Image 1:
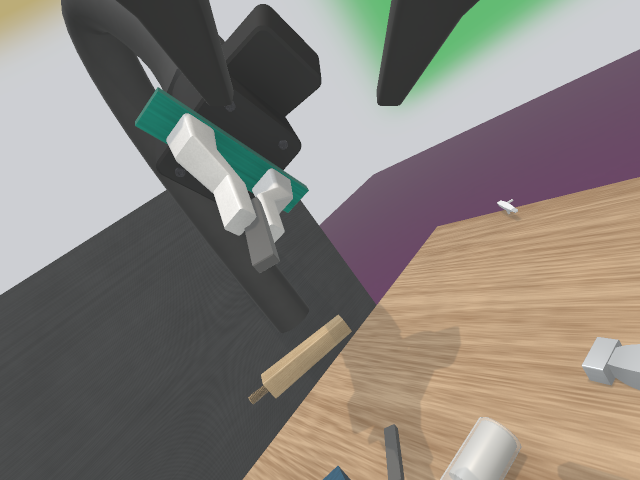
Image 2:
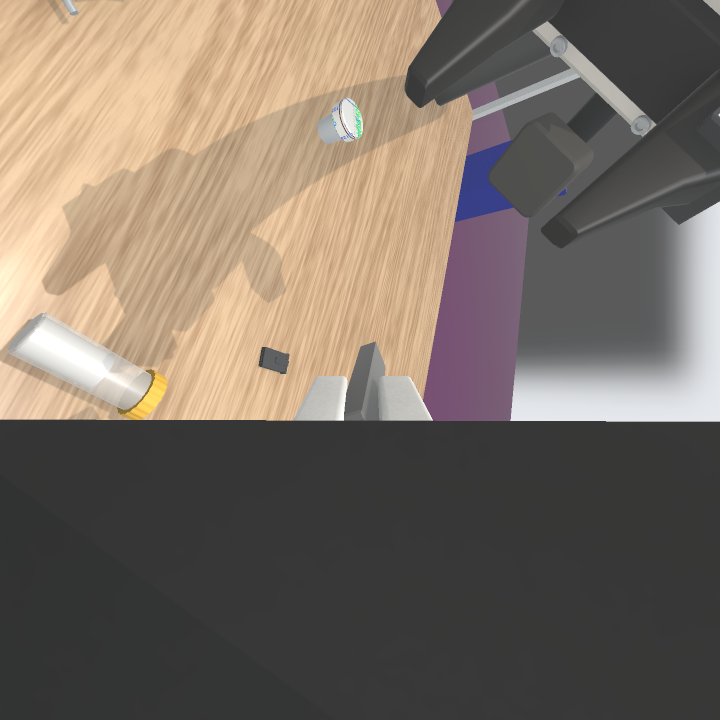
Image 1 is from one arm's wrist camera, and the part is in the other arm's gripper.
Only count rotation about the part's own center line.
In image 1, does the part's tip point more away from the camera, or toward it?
Toward

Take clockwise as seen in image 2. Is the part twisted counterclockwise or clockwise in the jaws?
Counterclockwise
